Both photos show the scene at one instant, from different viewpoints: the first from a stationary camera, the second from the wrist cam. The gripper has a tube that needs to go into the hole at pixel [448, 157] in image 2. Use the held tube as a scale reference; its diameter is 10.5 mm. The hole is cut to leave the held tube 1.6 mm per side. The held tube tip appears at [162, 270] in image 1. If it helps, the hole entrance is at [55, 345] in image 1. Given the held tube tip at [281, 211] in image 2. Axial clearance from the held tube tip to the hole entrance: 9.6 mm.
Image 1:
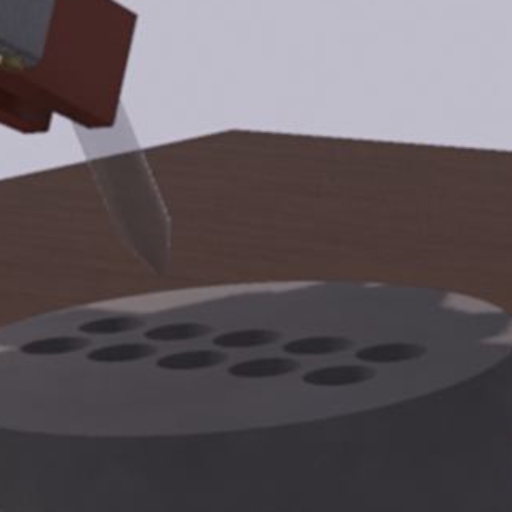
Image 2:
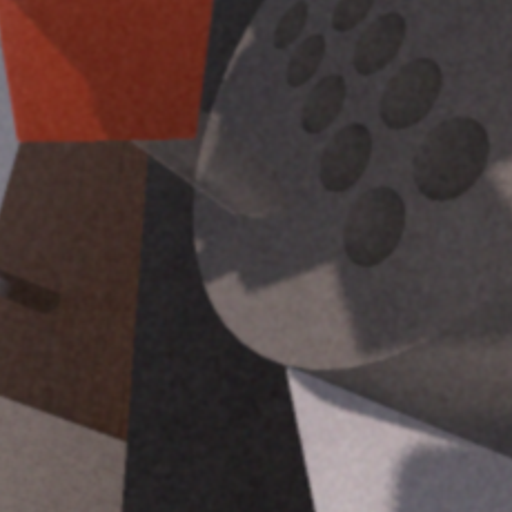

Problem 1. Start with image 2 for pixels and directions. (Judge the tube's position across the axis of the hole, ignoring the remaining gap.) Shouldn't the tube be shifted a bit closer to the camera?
Yes
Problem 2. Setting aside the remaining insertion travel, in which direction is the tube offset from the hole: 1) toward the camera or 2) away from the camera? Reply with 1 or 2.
2
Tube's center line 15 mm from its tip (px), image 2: [228, 171]
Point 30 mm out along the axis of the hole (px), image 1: [40, 195]
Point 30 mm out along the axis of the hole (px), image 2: [285, 72]
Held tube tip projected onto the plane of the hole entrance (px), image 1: [166, 316]
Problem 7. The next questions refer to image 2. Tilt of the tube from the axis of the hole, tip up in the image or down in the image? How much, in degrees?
10° down
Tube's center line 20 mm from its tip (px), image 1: [126, 183]
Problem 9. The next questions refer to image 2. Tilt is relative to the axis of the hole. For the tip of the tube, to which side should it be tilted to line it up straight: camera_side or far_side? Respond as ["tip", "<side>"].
["tip", "camera_side"]
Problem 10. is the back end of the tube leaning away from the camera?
no
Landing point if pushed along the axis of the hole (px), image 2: [326, 232]
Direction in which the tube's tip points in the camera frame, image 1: [0.28, 0.88, 0.38]
